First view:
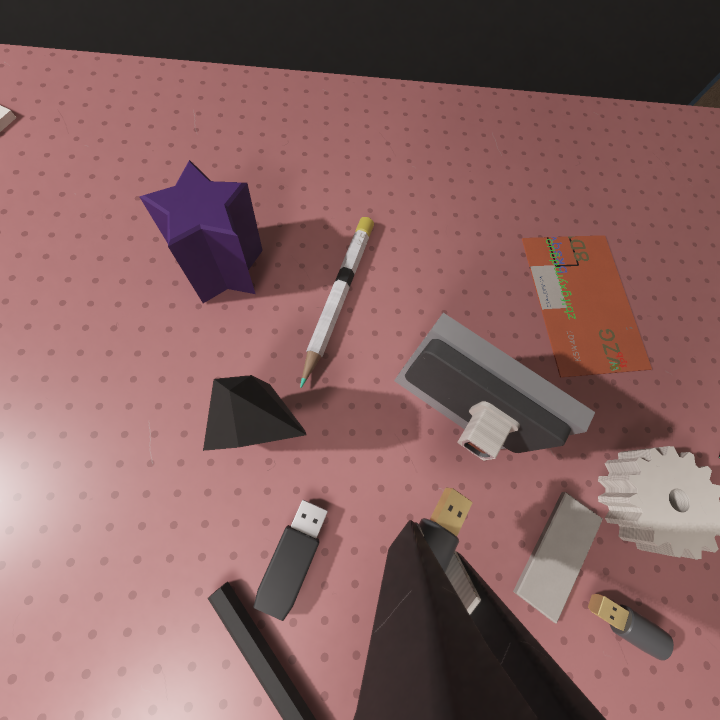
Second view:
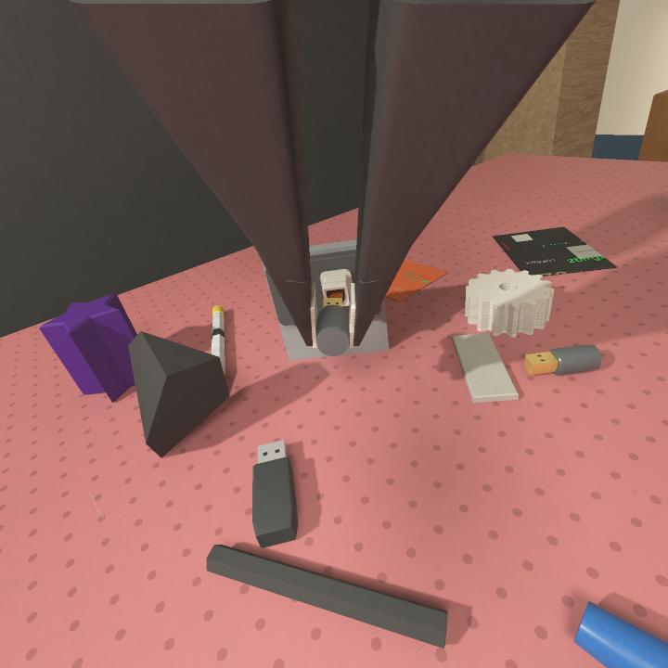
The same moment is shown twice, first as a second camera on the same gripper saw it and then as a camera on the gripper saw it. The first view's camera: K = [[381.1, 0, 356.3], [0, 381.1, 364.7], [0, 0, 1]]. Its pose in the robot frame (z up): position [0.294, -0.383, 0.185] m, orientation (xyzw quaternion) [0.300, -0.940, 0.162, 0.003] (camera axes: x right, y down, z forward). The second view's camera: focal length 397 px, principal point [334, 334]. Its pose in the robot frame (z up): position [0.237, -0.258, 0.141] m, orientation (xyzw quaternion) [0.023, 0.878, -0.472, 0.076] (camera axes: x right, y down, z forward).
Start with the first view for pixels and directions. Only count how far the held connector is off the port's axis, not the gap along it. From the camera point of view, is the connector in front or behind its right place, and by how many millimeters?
In front, 6 mm
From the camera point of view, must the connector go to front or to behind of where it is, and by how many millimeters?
To behind, 6 mm
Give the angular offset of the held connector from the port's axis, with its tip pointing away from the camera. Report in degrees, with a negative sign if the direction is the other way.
2.1
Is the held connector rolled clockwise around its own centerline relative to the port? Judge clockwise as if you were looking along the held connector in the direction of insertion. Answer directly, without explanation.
yes
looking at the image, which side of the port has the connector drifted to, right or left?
right
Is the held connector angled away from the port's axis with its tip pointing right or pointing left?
left
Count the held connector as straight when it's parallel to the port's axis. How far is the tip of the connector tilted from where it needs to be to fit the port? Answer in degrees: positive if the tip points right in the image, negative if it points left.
-3.2°
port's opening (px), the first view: [475, 450]
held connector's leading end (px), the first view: [457, 494]
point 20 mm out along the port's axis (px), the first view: [447, 499]
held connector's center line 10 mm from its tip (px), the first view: [443, 522]
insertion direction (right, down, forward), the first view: [0.56, -0.77, 0.31]
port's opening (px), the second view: [336, 297]
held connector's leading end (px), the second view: [332, 305]
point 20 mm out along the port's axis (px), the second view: [335, 319]
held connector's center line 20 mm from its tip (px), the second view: [332, 328]
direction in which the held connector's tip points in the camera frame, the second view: [0.00, -0.51, 0.86]
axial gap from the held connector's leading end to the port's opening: 18 mm
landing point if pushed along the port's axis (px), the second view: [334, 286]
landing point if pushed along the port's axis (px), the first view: [482, 448]
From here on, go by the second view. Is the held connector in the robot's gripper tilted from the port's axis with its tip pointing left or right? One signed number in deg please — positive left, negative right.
1.8
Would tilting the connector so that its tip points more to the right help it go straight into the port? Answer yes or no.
yes
